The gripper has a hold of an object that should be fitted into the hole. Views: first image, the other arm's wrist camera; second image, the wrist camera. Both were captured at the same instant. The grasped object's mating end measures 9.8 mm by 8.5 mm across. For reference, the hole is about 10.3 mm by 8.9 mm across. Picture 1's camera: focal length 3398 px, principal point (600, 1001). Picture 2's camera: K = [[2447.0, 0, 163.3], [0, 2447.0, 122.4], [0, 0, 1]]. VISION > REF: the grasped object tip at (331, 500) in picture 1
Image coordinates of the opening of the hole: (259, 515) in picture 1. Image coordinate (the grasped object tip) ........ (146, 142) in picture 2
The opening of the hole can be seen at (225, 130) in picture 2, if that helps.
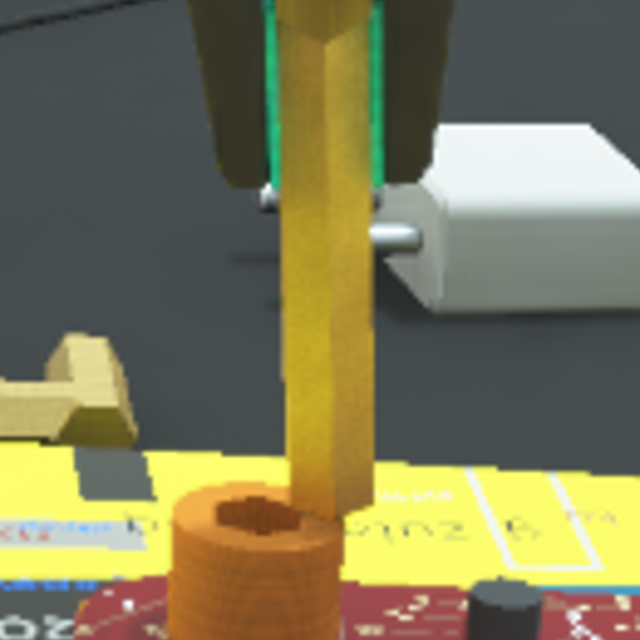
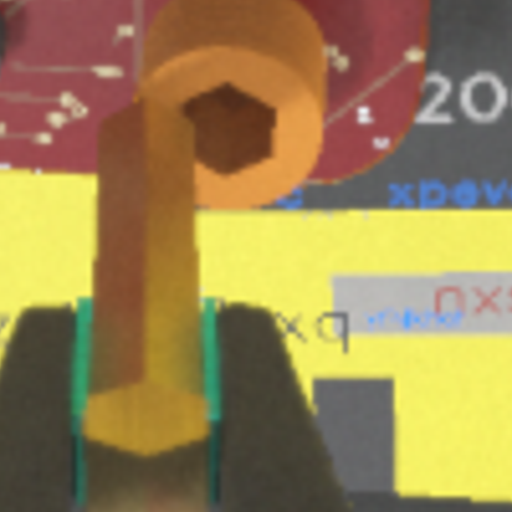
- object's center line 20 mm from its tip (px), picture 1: (327, 317)
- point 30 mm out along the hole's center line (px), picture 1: (277, 223)
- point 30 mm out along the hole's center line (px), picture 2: (201, 326)
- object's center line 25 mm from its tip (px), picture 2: (146, 275)
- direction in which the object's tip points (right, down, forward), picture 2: [-0.01, -0.43, 0.90]
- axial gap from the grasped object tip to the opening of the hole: 1.8 mm
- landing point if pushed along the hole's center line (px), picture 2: (147, 132)
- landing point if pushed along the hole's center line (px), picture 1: (329, 516)

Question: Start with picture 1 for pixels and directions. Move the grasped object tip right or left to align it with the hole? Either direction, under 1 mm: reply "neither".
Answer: left

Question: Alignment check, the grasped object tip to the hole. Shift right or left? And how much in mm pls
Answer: 7.1 mm left

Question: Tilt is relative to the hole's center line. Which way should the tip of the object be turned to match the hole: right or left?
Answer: Left

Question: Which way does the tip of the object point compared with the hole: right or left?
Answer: Right

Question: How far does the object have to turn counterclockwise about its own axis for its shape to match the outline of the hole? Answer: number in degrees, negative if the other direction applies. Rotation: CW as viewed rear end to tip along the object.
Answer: 0

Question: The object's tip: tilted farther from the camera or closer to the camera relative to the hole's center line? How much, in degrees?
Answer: 7° farther

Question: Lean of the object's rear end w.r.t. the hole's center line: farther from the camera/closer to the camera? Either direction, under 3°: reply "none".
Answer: closer

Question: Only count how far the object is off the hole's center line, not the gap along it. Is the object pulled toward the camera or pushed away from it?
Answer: pushed

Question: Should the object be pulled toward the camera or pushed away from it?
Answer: pulled

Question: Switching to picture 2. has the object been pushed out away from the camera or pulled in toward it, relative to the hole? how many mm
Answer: pushed out away from the camera, 1.4 mm

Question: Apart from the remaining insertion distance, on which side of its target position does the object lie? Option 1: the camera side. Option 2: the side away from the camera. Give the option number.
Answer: 2
